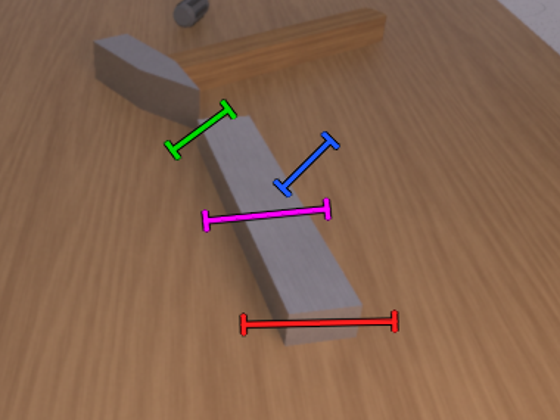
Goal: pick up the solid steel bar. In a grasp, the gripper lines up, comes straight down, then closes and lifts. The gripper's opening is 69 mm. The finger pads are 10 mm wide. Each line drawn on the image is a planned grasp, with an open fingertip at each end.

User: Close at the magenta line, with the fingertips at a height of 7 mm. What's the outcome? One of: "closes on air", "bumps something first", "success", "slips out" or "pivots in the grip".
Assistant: success
